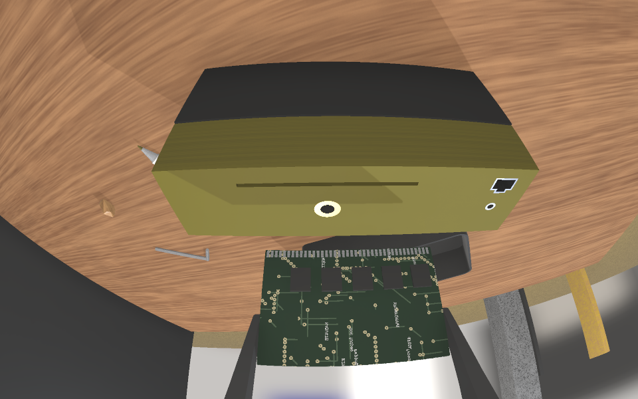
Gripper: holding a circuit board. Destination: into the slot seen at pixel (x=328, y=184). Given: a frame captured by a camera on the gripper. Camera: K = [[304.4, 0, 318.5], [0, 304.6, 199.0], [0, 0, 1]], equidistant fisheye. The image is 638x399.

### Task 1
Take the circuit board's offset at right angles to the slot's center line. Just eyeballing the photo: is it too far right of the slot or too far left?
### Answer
It's too far right.
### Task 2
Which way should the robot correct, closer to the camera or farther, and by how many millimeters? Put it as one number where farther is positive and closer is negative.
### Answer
-29 mm
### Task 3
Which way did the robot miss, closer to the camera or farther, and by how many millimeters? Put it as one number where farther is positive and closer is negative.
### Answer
+29 mm
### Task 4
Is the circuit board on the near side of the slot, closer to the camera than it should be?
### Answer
No
